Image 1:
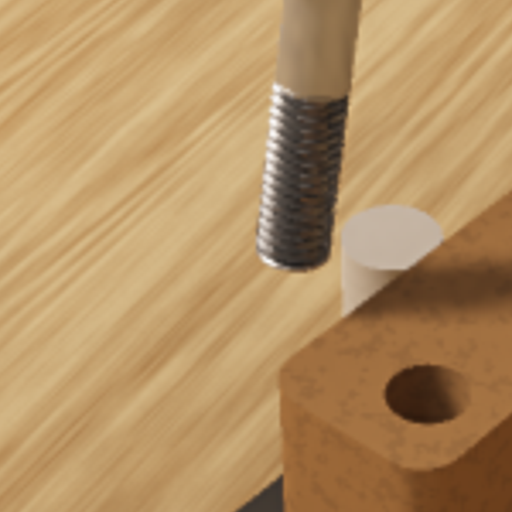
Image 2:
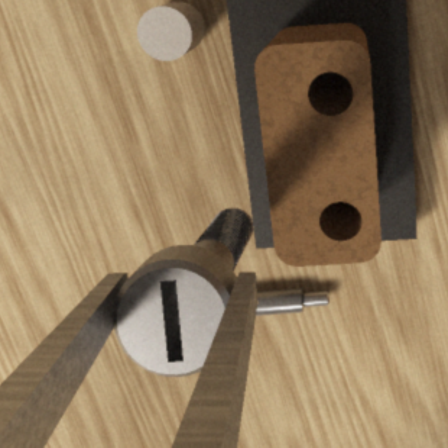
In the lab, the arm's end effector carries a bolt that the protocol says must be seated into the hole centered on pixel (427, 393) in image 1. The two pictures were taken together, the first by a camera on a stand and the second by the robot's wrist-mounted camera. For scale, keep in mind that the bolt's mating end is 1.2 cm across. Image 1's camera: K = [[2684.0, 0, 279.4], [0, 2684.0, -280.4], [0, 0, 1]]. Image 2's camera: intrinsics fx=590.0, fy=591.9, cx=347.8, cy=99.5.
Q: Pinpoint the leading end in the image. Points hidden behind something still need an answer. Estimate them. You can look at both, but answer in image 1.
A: (292, 253)
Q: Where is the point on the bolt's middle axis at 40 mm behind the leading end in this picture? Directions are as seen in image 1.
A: (320, 24)
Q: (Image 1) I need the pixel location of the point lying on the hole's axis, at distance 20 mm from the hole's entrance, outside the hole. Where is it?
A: (426, 287)
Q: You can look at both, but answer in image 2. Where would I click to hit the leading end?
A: (233, 227)
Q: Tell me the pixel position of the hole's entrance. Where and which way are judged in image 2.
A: (340, 221)
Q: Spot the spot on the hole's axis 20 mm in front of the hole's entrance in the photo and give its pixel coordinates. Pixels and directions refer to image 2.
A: (339, 254)
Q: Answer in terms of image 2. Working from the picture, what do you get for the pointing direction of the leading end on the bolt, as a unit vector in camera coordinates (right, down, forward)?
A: [-0.01, -0.07, 1.00]
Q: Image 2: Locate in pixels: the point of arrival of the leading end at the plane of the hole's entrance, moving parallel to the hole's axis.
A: (238, 215)
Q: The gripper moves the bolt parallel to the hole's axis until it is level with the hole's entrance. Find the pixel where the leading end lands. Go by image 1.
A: (294, 292)
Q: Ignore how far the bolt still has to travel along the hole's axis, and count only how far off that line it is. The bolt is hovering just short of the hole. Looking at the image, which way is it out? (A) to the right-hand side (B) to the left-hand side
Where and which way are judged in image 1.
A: B
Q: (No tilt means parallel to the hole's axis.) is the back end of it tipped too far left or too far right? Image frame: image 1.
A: right
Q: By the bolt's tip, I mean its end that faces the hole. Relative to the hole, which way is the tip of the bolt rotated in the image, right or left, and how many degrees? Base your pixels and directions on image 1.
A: Left, 8 degrees
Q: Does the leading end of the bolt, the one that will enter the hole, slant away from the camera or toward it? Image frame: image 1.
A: toward
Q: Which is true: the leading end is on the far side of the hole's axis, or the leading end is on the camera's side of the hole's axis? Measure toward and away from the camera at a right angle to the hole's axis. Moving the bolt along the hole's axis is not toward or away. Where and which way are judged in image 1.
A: Far side
